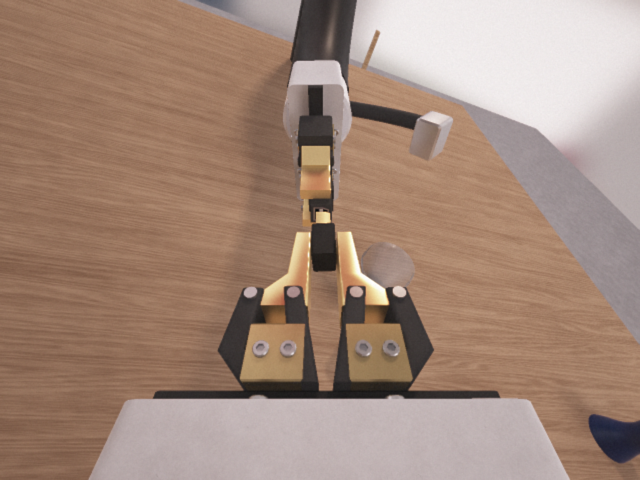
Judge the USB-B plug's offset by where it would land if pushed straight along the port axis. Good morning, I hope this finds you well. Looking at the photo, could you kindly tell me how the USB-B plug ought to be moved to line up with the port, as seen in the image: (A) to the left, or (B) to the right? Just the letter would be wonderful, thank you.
A

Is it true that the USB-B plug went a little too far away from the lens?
No

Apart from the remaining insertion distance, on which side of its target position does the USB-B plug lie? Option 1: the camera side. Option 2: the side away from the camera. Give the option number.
1
